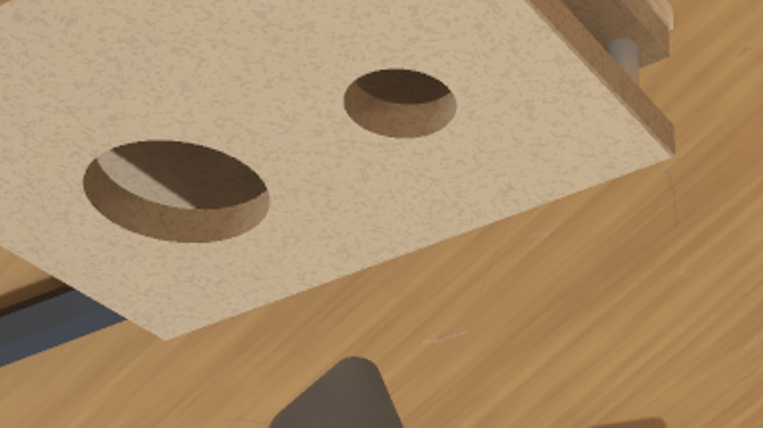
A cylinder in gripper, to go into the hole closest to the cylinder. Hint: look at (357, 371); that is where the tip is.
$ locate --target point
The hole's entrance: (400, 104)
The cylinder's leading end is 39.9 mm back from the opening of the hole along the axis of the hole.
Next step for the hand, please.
Swing the cylinder's back end 5° to the right and 10° away from the viewer, pivoting on its tip. Shift the cylinder 1 mm to the right and 3 mm away from the viewer. Then slide it straight in.
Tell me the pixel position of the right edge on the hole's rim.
(456, 110)
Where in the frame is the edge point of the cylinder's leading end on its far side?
(354, 384)
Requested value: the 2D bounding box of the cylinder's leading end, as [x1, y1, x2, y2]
[335, 356, 379, 385]
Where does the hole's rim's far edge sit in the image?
(395, 137)
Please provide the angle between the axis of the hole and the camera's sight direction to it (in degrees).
52
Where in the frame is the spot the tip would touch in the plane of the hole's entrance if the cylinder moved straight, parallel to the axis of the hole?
(398, 88)
